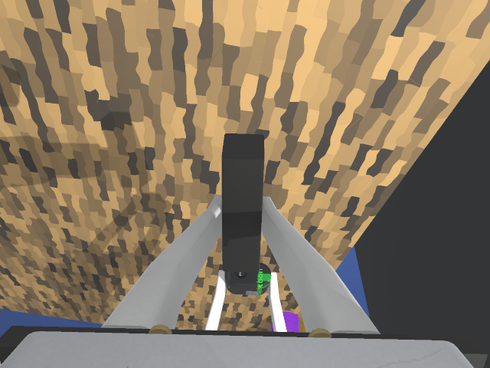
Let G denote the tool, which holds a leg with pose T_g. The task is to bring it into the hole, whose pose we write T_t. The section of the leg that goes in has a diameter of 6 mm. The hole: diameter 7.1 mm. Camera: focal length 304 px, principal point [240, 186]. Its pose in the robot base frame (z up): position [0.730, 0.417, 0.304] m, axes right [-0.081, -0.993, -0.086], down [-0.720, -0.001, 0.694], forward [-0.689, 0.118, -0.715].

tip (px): [241, 272]
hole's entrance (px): [241, 272]
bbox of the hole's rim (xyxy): [236, 267, 246, 277]
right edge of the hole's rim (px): [246, 272]
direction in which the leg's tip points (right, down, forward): [-0.01, 0.71, 0.71]
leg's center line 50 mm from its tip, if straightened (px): [241, 247]
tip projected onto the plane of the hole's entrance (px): [241, 272]

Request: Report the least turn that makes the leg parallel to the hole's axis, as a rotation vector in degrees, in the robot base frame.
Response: [-1, -13, -1]

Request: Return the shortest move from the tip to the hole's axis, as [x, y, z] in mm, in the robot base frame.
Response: [0.0, 0.0, -0.2]

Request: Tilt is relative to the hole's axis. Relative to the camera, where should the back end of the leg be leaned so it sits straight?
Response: Toward the camera

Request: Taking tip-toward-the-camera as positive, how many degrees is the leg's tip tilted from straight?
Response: 14 degrees

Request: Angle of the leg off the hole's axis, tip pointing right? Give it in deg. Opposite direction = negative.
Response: 0

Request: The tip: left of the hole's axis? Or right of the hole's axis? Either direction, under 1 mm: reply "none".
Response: none

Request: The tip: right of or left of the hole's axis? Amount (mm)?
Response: 0.0 mm
